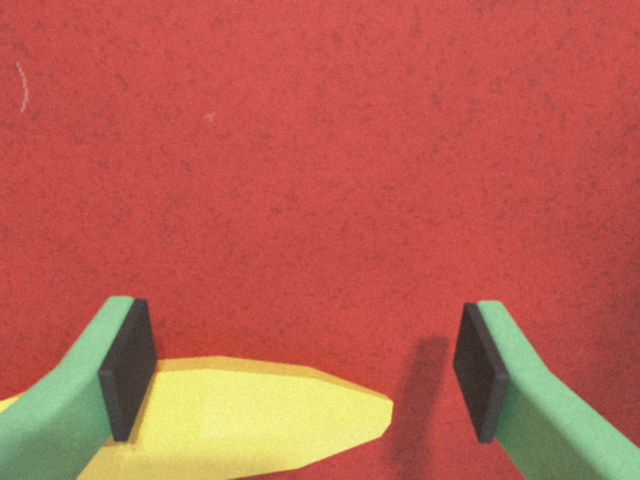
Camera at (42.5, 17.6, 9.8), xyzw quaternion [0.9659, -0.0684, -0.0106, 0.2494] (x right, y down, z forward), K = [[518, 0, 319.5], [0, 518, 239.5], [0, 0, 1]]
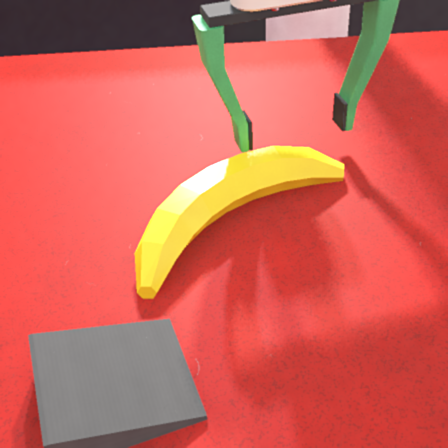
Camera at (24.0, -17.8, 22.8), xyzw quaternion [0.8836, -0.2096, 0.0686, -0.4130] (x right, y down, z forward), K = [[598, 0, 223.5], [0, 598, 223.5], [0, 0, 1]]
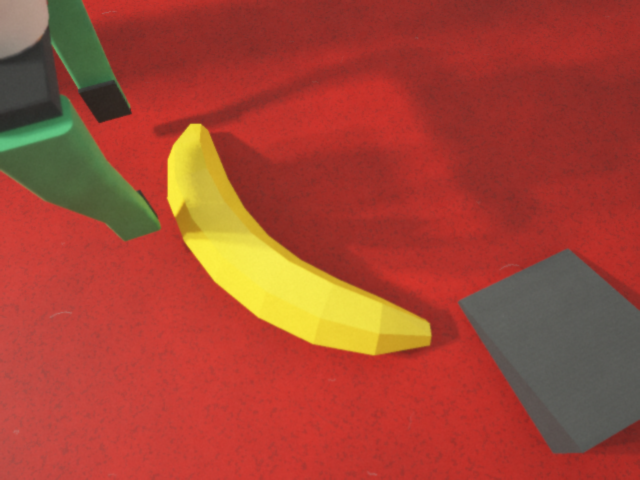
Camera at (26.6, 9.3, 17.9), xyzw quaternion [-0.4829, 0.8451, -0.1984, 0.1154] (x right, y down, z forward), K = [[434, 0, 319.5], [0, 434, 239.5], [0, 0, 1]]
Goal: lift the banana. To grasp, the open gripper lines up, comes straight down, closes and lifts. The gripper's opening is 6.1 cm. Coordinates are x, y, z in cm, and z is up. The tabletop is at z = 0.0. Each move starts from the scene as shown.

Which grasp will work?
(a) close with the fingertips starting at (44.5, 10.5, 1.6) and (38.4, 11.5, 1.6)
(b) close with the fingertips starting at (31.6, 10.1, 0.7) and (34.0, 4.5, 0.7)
(b)
